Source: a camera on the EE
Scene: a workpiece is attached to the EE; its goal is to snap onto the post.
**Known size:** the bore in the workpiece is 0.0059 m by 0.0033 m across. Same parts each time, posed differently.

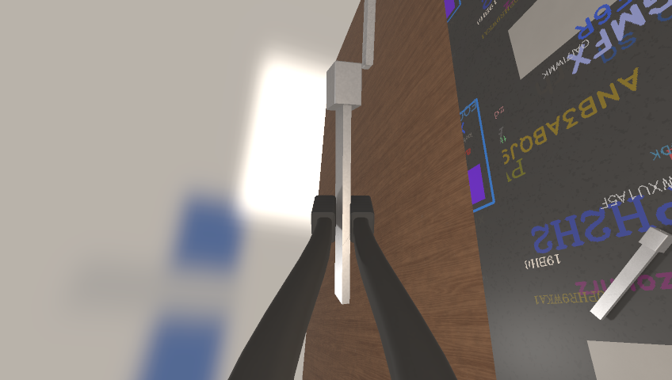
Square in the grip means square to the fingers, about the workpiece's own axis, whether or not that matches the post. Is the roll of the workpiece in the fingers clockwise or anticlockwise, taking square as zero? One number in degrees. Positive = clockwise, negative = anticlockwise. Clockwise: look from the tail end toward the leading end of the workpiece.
17
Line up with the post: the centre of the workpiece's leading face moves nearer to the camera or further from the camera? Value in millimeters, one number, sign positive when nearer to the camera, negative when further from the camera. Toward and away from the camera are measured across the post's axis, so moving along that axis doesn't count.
-4
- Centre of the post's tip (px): x=367, y=67

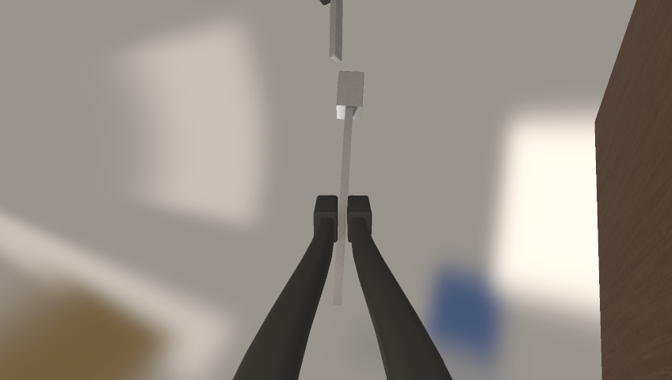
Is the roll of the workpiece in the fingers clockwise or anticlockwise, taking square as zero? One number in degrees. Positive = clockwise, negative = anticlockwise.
0
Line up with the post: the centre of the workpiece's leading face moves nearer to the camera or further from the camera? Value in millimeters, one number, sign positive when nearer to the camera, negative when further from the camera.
-2
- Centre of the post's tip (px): x=335, y=59

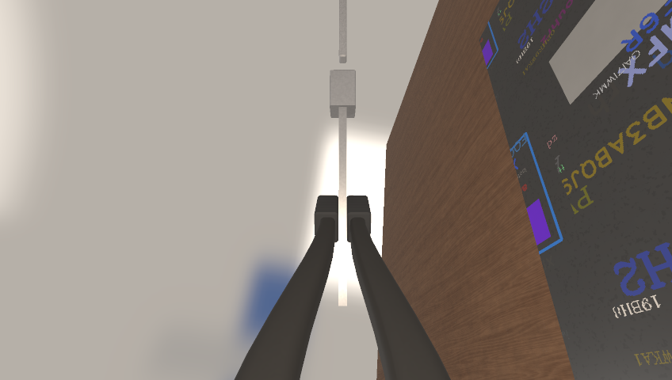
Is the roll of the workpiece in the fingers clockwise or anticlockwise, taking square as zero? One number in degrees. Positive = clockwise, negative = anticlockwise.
0
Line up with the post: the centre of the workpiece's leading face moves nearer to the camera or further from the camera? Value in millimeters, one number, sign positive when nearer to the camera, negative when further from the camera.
0
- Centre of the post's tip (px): x=342, y=59

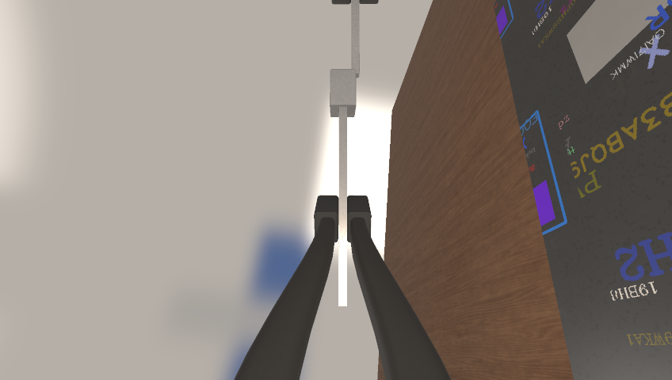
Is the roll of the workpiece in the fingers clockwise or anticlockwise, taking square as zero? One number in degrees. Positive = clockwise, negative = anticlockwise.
1
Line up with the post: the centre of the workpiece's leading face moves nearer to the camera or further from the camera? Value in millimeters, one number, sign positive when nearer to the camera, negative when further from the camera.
-1
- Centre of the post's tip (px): x=355, y=75

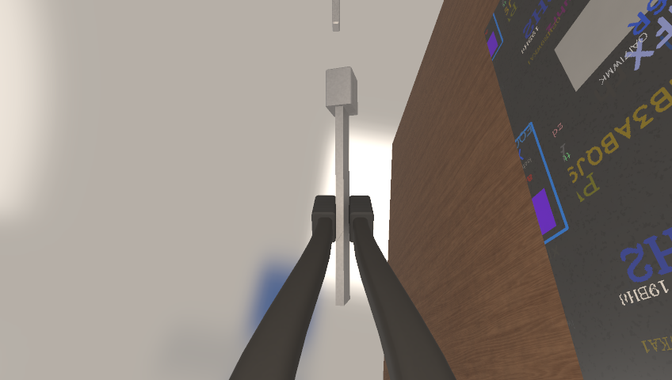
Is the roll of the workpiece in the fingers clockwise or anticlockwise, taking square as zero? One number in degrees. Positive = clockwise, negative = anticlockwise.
-14
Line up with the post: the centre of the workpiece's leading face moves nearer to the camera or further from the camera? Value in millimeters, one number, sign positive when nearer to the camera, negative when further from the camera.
0
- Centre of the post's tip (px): x=335, y=27

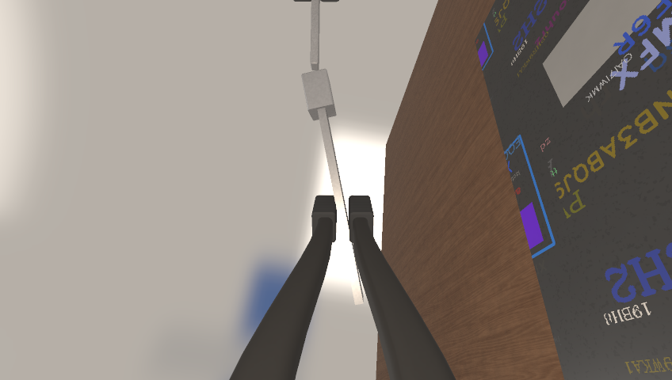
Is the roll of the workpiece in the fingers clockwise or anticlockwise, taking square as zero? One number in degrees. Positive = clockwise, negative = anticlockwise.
-4
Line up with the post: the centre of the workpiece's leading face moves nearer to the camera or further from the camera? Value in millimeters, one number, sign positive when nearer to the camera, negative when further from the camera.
1
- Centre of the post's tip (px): x=314, y=67

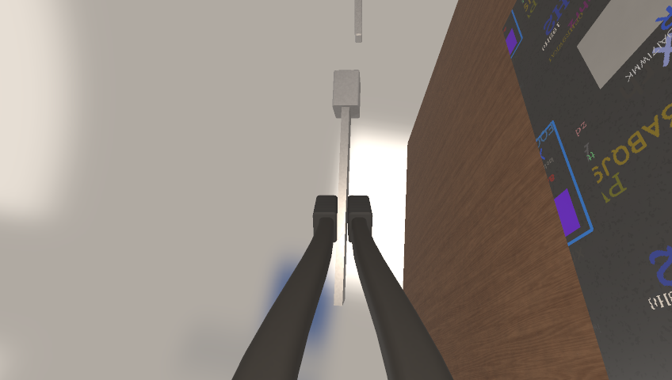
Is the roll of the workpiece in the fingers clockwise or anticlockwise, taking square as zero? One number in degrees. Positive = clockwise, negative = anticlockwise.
-5
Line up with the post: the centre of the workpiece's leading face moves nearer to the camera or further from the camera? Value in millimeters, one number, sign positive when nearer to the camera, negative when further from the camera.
-2
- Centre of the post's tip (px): x=358, y=39
